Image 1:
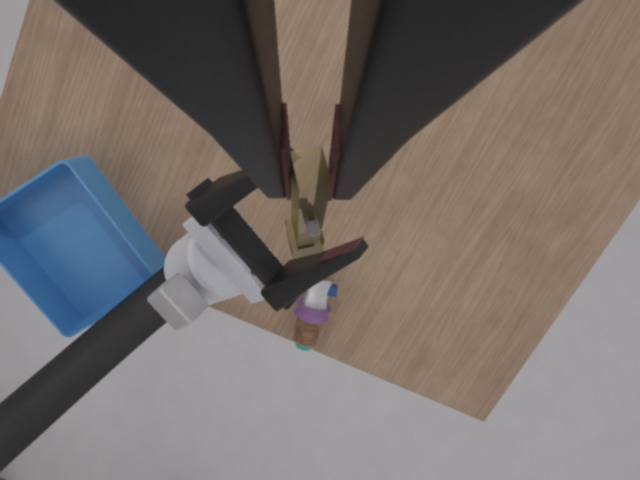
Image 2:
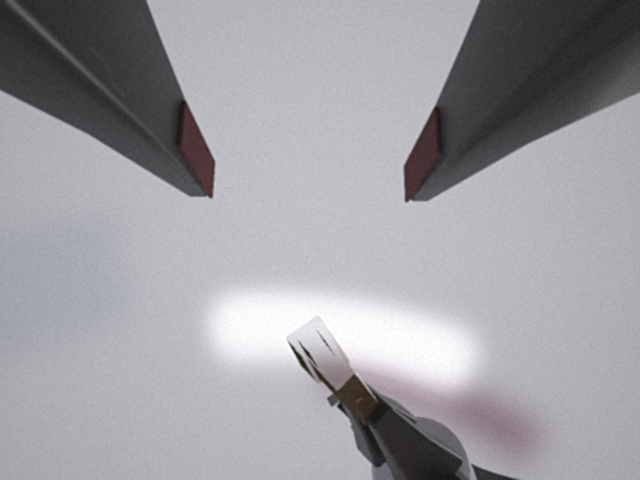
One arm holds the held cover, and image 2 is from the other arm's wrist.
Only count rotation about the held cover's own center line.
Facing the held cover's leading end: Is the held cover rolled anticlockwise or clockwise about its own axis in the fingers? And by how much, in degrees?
Clockwise, 14°

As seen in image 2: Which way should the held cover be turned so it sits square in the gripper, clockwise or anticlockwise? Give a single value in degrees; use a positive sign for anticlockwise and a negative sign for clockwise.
14

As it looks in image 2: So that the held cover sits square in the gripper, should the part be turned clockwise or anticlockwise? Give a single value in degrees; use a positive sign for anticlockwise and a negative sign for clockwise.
14

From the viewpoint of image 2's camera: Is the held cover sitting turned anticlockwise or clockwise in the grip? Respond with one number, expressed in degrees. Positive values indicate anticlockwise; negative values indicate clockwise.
-14
